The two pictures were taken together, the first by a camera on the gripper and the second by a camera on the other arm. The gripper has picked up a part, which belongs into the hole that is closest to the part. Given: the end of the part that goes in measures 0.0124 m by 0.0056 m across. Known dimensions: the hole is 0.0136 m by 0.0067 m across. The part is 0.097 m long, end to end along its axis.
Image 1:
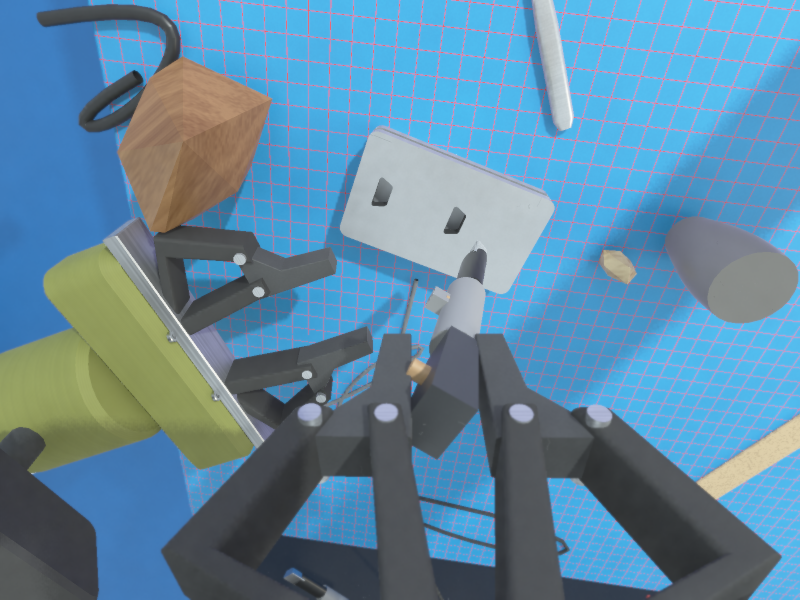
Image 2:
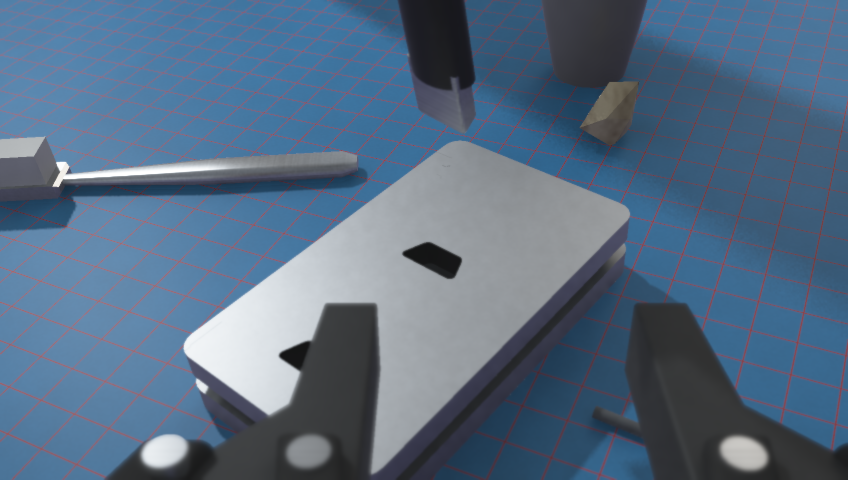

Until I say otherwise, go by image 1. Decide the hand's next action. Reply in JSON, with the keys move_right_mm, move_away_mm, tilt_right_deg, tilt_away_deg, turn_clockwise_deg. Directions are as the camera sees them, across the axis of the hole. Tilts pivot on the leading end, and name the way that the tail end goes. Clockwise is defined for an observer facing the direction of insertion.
{"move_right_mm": -7.0, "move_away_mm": -3.4, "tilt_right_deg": 8, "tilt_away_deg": 4, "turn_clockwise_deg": -6}
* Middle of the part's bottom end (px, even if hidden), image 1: (475, 255)
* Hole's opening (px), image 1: (455, 222)
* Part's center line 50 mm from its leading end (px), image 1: (460, 315)
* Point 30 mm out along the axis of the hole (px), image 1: (456, 248)
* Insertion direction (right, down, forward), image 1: [0.09, -0.49, 0.87]
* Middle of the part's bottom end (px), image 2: (450, 114)
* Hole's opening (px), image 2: (435, 258)
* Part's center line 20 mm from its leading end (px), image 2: (434, 23)
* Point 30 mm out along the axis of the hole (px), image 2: (425, 135)
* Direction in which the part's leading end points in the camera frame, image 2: [0.16, 0.67, 0.73]
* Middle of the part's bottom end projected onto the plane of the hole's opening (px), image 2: (457, 237)
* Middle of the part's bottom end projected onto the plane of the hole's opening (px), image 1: (471, 227)
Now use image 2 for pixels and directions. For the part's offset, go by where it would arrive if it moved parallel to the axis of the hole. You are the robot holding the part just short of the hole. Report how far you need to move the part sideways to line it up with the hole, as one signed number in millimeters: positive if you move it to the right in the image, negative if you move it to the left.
-5 mm
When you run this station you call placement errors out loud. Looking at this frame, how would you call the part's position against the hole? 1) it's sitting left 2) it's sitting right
2
